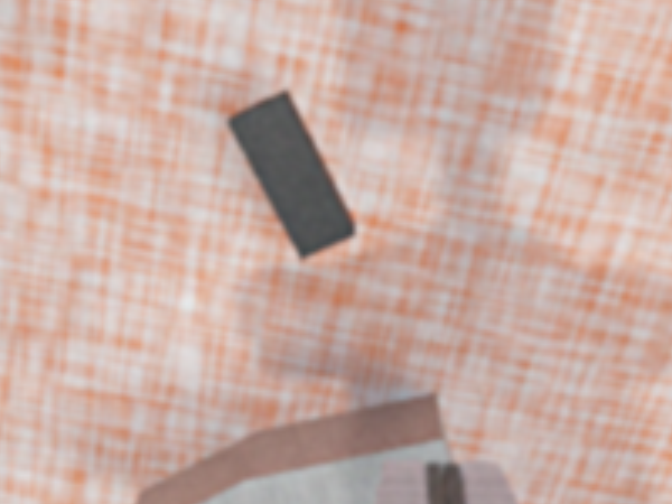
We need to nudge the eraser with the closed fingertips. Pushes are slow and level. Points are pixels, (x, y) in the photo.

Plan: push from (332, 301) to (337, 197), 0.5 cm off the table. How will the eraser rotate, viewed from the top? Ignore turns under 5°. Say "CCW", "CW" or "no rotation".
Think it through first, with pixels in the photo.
In the photo, it goes mostly up.
The center of mass is at (294, 176).
The push's line passes right of the center of mass.
Pushing up, right of the center of mass, turns it counterclockwise.
Answer: CCW
